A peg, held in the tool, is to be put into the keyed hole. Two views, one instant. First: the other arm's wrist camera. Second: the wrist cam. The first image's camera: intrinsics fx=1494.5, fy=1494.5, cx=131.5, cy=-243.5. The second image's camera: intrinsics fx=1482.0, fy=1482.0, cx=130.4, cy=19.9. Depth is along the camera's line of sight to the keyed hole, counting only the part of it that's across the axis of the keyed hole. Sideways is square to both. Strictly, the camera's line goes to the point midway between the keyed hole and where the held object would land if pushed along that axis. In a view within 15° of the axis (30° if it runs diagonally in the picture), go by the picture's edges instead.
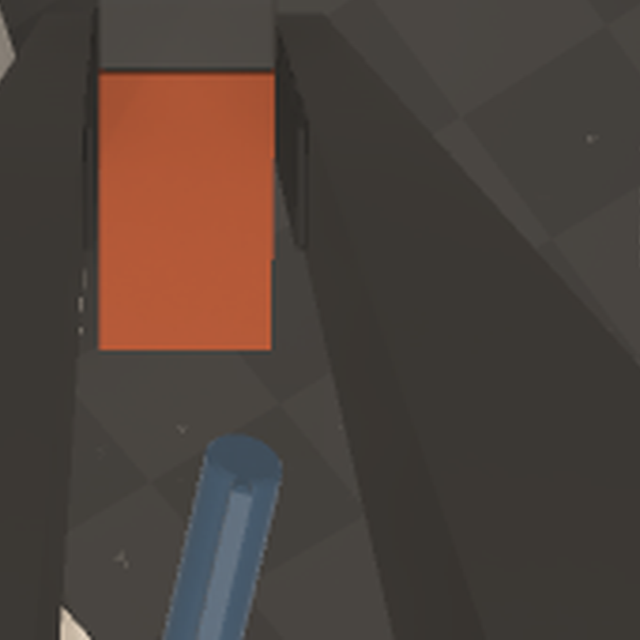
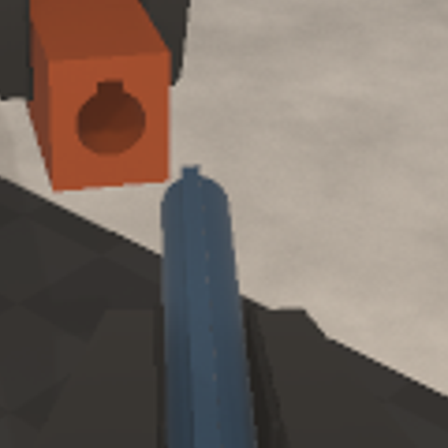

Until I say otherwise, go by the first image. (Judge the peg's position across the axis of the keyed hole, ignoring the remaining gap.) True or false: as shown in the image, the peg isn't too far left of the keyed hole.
True

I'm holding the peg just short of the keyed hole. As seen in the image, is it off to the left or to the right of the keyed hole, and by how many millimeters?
To the right, 6.3 mm

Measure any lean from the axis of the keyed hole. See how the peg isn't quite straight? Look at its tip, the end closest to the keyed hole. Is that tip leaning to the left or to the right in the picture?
Right

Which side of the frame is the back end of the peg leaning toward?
Left

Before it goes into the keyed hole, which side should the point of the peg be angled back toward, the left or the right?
It should be angled back toward the left.

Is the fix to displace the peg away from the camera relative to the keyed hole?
No

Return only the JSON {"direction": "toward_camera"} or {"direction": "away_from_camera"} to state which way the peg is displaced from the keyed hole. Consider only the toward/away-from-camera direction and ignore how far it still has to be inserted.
{"direction": "away_from_camera"}
